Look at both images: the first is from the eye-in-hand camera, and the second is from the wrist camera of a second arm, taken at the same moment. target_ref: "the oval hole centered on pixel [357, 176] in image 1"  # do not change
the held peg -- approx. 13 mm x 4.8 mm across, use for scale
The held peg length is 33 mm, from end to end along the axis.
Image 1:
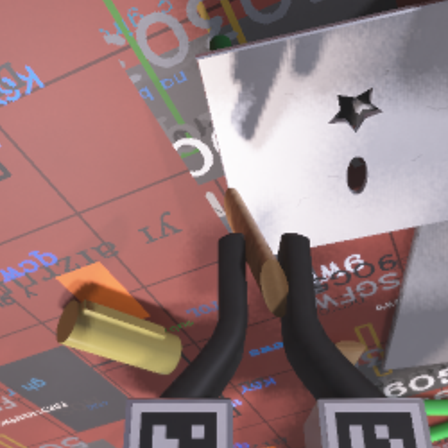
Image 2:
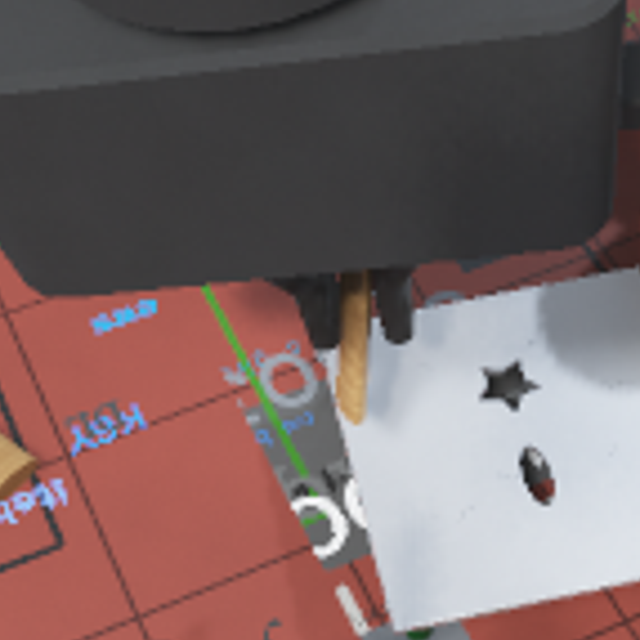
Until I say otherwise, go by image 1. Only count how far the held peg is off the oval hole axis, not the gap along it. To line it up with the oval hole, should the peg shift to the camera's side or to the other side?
the other side

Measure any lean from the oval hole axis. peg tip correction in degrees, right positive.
11

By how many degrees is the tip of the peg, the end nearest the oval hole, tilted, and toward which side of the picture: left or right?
11° to the left

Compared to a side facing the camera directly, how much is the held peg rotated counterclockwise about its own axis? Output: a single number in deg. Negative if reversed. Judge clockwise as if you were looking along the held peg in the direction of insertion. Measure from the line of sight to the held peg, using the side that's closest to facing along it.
-12

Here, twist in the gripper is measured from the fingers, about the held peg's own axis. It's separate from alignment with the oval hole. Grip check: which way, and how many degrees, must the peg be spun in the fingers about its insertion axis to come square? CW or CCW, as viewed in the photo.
CW 14°

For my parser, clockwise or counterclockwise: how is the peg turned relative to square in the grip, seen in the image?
counterclockwise

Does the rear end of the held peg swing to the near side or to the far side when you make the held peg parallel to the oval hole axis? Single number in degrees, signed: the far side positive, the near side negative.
18

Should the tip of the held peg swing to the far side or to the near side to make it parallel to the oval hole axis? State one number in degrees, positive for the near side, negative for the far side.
18

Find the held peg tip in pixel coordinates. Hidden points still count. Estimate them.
(236, 212)

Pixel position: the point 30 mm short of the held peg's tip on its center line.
(271, 281)

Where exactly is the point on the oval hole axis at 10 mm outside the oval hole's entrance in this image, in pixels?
(367, 203)

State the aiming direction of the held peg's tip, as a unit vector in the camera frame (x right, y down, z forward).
[-0.17, -0.43, 0.89]

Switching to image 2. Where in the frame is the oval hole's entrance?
(537, 475)

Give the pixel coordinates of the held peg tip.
(351, 404)

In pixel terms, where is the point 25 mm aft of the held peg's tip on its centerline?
(356, 276)

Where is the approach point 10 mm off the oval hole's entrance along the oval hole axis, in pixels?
(540, 444)

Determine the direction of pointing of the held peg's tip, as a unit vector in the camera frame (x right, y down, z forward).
[-0.06, 0.75, 0.65]

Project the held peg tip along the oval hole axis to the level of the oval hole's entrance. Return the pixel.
(355, 454)

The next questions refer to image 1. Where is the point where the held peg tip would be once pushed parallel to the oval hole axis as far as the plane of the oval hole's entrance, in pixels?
(228, 166)
